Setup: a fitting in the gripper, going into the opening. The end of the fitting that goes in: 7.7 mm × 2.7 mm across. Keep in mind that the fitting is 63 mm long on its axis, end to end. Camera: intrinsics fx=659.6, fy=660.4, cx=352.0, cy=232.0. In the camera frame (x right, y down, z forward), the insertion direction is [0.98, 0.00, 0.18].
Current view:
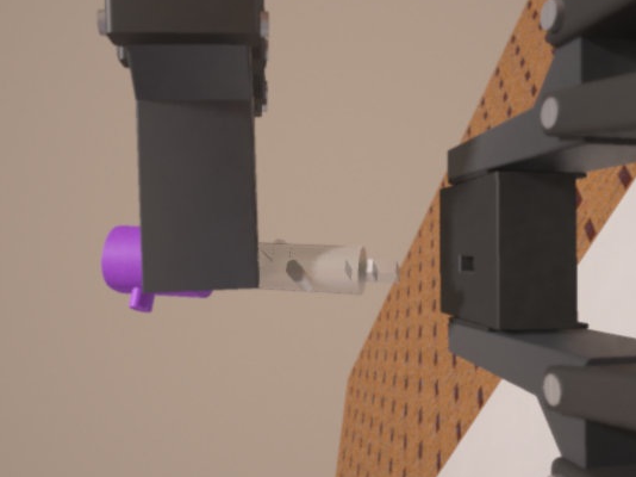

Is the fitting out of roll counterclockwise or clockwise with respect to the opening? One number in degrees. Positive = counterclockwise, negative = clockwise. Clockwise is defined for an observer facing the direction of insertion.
18
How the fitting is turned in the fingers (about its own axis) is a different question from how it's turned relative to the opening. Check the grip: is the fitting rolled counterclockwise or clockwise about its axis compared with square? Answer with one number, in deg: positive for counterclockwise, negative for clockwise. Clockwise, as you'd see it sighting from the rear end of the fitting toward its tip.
17
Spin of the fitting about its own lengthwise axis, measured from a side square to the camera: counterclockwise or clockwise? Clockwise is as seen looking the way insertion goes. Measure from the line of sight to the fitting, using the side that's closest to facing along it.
counterclockwise
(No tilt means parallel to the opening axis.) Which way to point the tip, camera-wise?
Away from the camera.
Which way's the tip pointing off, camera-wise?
Toward the camera.
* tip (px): (398, 272)
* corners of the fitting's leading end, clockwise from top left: (396, 260), (400, 271), (399, 283), (395, 273)
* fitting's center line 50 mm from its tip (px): (174, 262)
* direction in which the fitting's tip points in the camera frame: [0.98, 0.03, -0.19]
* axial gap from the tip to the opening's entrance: 14.4 mm
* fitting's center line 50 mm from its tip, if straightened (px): (148, 274)
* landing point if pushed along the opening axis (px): (464, 271)
